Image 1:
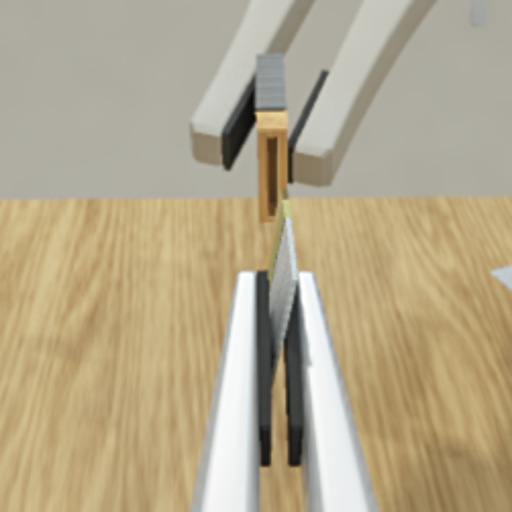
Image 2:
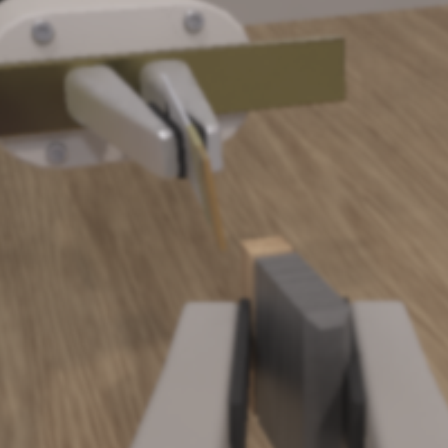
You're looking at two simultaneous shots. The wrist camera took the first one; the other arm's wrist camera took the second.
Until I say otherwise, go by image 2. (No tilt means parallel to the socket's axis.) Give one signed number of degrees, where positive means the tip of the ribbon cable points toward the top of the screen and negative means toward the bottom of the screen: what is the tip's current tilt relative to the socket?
-18
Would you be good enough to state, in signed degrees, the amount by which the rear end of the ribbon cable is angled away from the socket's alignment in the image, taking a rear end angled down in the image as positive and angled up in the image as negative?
-18°
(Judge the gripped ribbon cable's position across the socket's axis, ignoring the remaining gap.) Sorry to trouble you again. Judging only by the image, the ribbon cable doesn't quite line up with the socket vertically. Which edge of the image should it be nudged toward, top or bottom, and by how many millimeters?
Bottom, 7.9 mm
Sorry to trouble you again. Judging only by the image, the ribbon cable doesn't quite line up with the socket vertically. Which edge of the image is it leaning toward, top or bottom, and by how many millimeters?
Top, 7.9 mm
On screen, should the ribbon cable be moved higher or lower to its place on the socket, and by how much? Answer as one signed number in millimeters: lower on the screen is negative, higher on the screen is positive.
-7.9 mm
